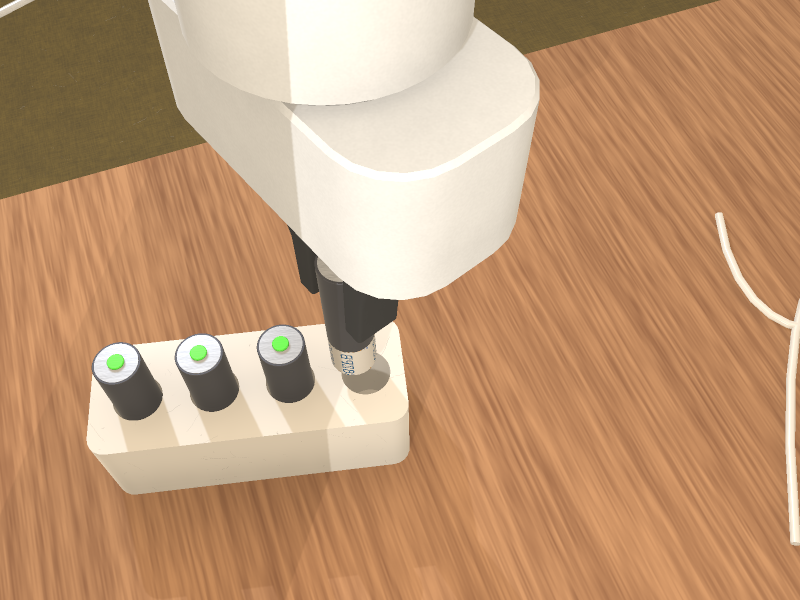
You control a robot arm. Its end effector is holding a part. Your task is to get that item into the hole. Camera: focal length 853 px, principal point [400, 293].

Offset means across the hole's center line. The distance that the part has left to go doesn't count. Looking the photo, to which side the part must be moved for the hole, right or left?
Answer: Right

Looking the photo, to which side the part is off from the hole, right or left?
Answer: Left

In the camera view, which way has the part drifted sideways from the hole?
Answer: To the left

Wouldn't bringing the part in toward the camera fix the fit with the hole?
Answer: Yes
